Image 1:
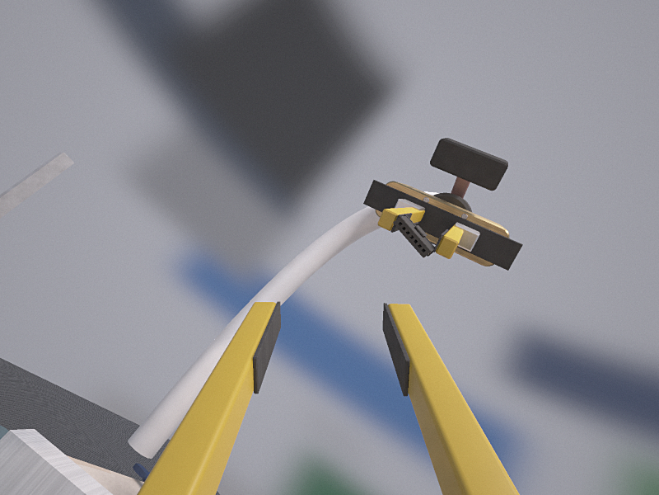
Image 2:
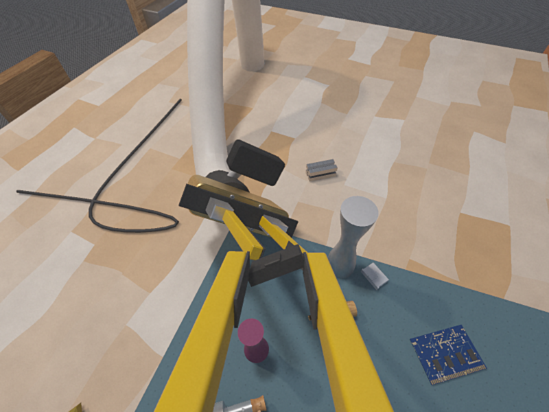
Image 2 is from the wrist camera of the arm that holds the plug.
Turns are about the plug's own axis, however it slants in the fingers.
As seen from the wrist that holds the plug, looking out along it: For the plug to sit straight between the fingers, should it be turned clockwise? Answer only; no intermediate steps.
Yes
